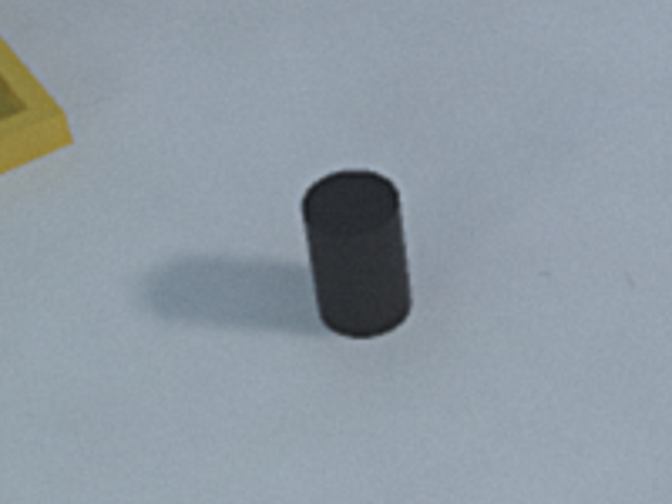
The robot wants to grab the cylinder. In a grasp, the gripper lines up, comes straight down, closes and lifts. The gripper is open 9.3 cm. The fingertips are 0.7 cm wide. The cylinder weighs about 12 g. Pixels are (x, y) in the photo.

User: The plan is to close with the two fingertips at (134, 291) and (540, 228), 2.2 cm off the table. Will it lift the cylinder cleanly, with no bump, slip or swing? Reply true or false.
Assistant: true
